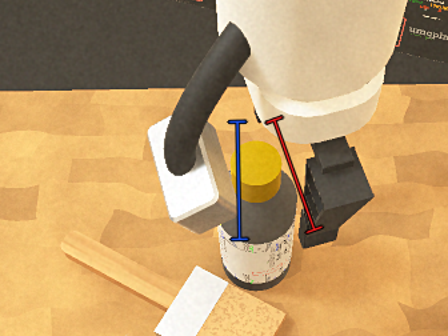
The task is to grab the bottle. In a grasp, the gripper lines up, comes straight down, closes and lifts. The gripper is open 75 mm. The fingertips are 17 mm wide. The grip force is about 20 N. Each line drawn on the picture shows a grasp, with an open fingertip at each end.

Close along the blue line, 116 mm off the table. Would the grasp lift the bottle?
Yes
